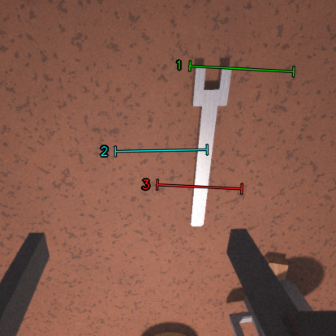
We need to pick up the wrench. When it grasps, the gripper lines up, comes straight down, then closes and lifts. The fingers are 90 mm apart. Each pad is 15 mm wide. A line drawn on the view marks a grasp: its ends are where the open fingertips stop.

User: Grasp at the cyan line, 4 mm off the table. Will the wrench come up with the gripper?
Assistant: No.
